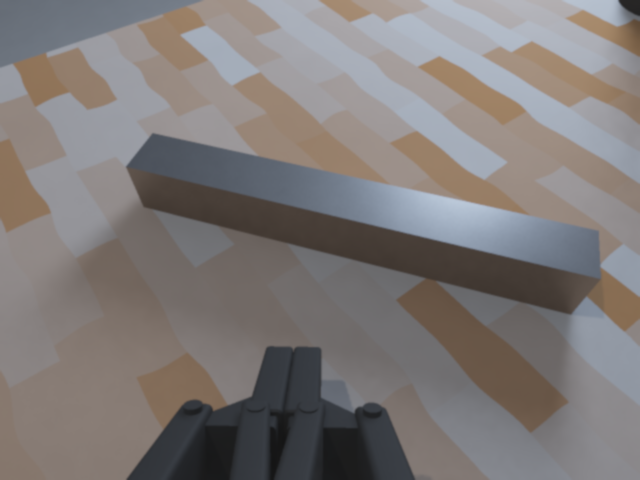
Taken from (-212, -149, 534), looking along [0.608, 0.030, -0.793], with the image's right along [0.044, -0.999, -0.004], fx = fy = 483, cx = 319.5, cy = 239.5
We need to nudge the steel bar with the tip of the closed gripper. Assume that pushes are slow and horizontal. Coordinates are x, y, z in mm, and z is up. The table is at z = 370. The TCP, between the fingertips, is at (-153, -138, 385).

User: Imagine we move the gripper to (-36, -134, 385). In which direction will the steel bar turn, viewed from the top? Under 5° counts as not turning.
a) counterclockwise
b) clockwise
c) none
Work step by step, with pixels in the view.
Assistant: The push goes from (293, 373) to (304, 133).
In the view, it goes mostly up.
The center of mass is at (347, 217).
The push's line passes left of the center of mass.
Pushing up, left of the center of mass, turns it clockwise.
Answer: b

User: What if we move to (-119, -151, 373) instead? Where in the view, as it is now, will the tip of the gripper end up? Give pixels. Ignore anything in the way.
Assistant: (336, 304)

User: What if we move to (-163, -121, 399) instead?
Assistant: (229, 387)

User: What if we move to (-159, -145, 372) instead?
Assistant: (317, 407)

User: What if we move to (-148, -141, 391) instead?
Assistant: (305, 351)
